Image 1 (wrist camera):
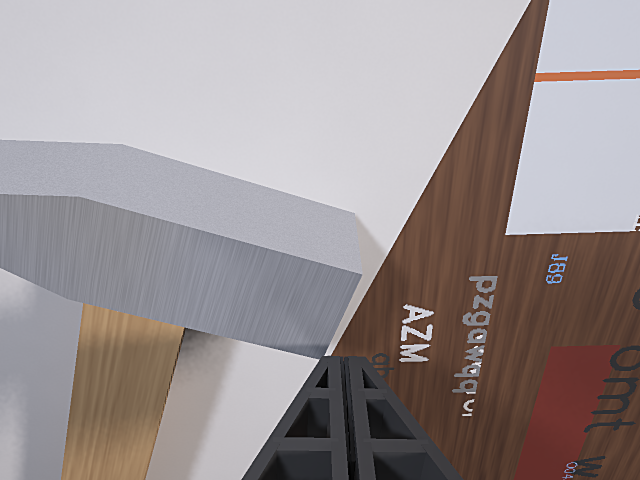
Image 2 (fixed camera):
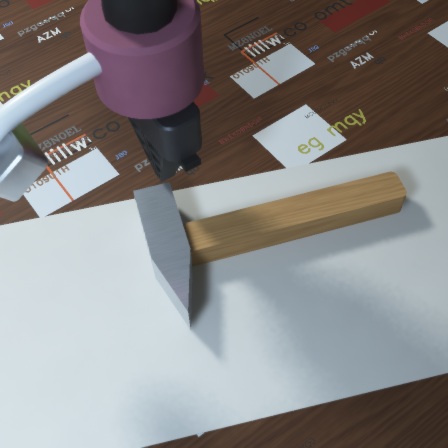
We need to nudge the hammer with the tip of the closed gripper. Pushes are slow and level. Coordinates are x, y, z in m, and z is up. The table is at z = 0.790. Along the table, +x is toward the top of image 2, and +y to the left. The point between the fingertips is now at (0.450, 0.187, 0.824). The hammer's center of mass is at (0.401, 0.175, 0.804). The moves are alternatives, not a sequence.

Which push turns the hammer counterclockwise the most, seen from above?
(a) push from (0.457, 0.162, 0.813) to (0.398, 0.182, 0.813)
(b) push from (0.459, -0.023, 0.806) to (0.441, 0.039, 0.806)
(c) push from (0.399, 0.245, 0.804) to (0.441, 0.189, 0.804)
(a)

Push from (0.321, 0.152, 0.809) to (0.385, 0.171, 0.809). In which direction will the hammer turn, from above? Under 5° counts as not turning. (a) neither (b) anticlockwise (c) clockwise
c

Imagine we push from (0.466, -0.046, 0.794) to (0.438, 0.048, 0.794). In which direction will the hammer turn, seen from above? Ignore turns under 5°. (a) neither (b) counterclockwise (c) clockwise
a

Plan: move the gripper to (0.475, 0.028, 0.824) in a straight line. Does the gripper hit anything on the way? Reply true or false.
false

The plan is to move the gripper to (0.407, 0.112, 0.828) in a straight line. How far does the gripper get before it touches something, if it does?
All the way

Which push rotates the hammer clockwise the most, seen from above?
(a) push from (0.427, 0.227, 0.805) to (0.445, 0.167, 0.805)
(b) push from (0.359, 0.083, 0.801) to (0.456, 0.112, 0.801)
(a)

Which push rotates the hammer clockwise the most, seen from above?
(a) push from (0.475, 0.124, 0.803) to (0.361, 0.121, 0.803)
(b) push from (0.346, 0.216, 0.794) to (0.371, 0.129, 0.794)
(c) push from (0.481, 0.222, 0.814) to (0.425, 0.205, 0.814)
(a)
